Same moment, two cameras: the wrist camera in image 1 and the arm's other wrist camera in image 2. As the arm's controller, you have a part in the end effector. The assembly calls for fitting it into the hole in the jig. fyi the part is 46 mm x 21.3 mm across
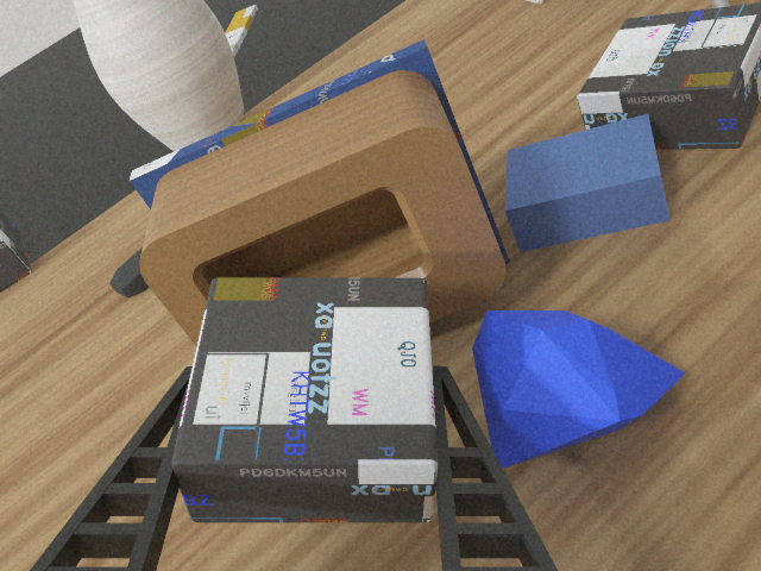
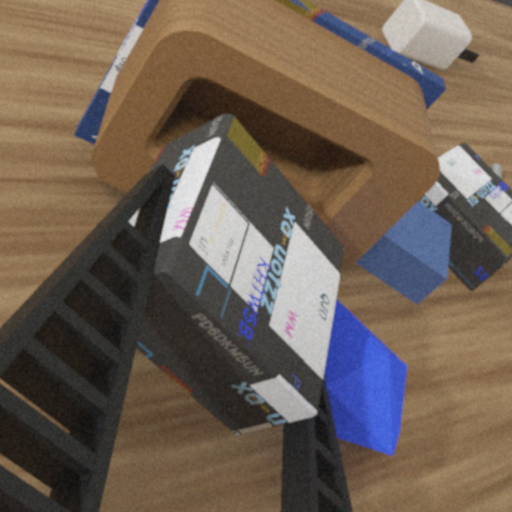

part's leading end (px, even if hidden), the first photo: (321, 310)
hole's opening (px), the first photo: (315, 271)
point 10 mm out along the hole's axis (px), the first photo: (317, 297)
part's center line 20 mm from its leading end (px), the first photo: (316, 381)
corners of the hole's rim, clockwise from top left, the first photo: (196, 273), (391, 190), (428, 269), (246, 342)
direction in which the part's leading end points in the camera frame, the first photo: [0.00, -0.71, 0.71]
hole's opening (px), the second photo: (261, 158)
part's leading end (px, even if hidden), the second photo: (255, 199)
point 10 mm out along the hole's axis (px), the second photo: (260, 186)
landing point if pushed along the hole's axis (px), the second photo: (257, 163)
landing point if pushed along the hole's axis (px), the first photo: (318, 276)
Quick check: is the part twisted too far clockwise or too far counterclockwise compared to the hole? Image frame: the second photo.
clockwise
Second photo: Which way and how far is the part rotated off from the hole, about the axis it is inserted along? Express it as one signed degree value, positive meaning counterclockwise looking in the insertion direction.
-22°
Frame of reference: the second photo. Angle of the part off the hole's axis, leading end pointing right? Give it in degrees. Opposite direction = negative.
10
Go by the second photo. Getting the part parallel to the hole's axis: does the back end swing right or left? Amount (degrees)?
10° right
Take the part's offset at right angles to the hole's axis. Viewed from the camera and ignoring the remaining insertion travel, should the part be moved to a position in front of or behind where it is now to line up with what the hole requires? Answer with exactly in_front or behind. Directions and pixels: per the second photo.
in_front
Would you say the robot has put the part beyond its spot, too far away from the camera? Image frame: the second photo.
Yes
